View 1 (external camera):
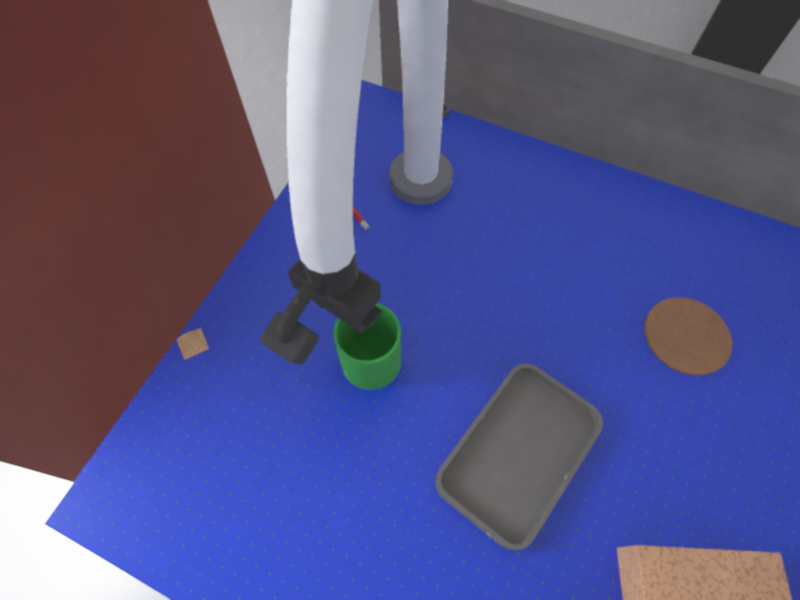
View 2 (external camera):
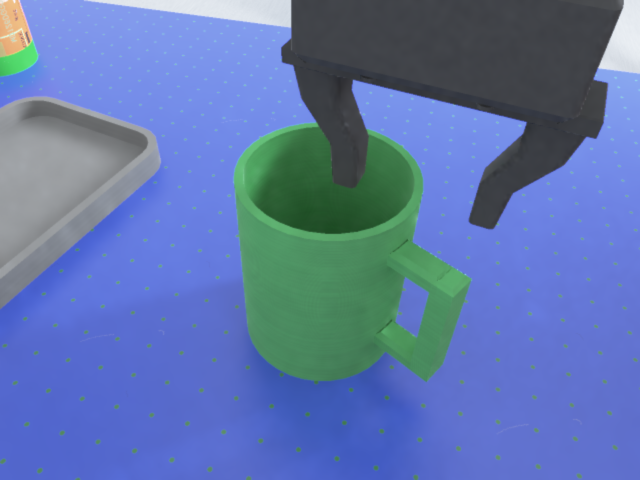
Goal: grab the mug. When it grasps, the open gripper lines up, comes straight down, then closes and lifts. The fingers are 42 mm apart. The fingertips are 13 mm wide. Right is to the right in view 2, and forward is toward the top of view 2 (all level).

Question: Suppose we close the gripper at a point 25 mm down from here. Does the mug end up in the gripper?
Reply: Yes
